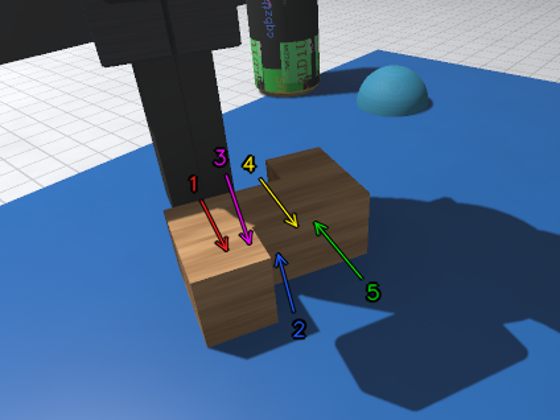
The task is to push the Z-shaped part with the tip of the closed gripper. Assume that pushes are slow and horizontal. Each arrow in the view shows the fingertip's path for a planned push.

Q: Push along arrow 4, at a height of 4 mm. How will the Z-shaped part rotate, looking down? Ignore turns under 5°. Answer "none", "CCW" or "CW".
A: CW
